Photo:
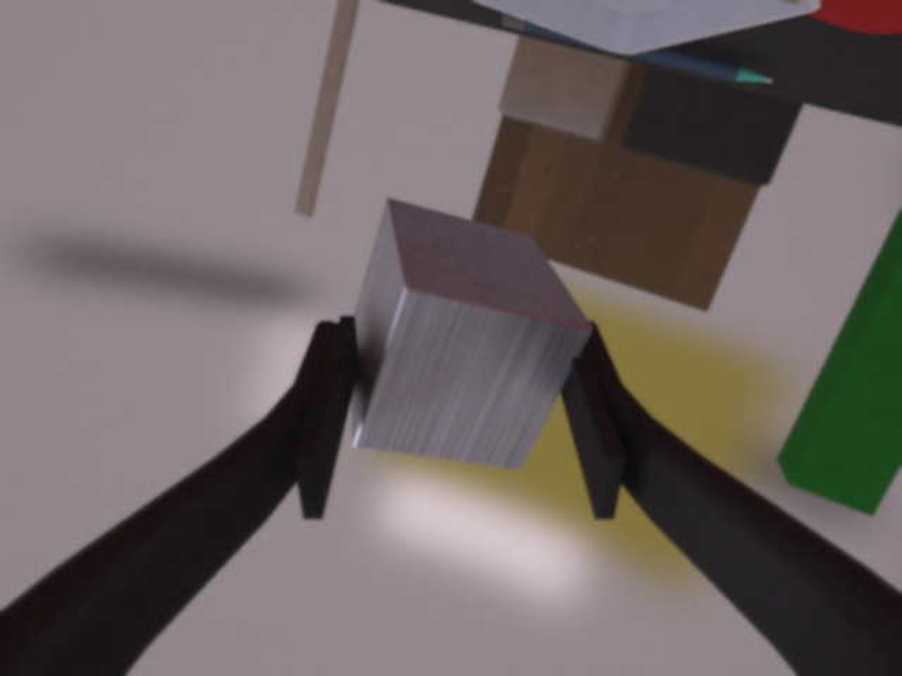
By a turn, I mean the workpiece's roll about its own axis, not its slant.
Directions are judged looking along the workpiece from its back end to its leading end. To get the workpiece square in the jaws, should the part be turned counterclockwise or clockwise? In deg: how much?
18.7° counterclockwise

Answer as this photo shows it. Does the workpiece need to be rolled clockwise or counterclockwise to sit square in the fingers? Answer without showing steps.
counterclockwise

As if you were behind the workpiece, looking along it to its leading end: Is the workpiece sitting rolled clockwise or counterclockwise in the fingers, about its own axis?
clockwise

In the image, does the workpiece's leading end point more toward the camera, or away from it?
away

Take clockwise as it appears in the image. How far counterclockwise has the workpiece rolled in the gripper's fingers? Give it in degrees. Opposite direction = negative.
-18.7
